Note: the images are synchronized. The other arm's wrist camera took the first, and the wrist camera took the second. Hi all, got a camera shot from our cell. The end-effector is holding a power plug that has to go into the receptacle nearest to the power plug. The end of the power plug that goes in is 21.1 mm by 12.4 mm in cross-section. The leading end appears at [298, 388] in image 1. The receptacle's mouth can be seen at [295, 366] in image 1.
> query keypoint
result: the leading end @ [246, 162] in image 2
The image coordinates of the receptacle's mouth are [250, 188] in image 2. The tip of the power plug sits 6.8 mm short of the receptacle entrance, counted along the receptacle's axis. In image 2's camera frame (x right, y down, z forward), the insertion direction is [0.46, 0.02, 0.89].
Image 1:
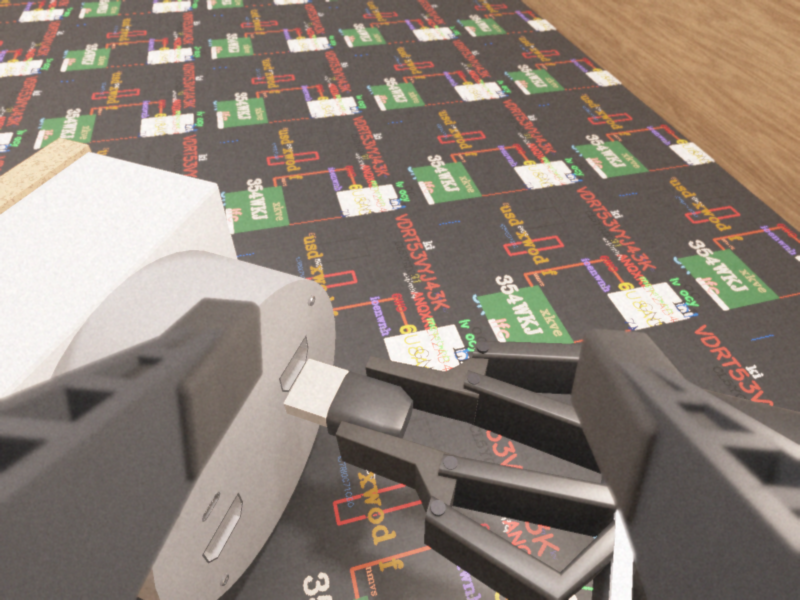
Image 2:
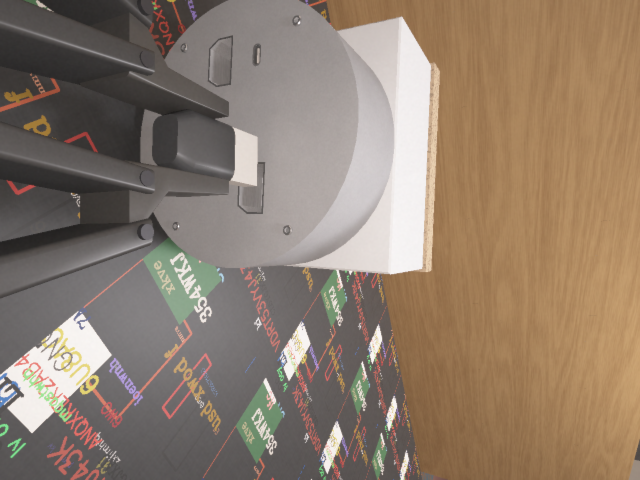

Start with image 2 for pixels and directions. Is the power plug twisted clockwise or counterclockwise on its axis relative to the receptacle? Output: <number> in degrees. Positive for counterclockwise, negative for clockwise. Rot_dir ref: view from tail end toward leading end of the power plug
2
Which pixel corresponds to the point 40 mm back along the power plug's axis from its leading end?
[174, 141]
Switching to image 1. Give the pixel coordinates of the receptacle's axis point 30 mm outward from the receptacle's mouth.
[363, 388]
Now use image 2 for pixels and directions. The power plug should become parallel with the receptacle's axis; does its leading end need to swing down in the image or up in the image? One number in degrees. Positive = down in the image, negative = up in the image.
0
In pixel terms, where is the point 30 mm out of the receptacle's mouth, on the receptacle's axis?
[203, 178]
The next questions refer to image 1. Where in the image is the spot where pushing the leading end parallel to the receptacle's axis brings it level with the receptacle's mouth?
[282, 383]
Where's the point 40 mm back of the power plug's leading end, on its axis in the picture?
[395, 420]
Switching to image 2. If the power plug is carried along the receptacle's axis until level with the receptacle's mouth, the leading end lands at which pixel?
[255, 165]
